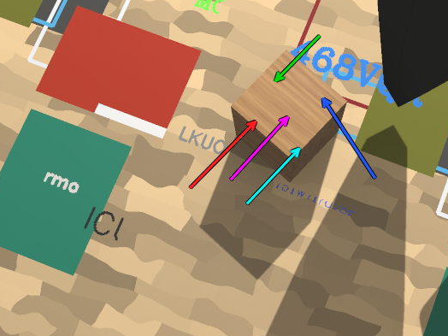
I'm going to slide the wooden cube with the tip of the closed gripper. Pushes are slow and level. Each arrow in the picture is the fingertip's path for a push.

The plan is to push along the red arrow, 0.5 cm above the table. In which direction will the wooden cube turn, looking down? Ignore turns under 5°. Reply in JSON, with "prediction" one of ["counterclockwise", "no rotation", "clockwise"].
{"prediction": "clockwise"}
